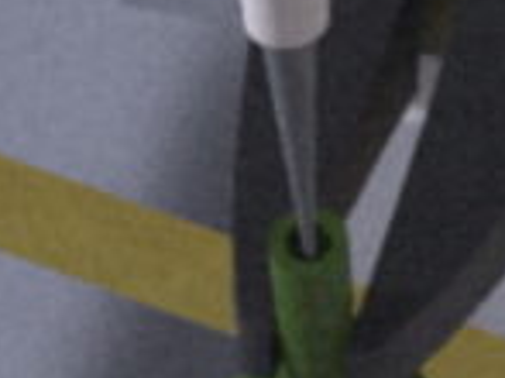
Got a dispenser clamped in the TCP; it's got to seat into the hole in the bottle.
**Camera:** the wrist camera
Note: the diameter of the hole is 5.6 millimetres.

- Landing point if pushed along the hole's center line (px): (310, 261)

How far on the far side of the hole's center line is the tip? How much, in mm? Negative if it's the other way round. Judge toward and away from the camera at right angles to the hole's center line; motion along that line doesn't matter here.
-2.7

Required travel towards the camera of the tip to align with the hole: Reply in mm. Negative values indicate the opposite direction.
-2.7
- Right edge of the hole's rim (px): (333, 238)
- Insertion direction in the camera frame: [0.04, 0.77, 0.63]
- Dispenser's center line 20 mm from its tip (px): (298, 132)
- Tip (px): (309, 251)
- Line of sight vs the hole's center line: 36.0 degrees
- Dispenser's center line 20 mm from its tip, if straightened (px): (297, 130)
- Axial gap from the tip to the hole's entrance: 1.9 mm
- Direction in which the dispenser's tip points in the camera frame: [0.03, 0.77, 0.64]
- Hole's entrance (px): (308, 241)
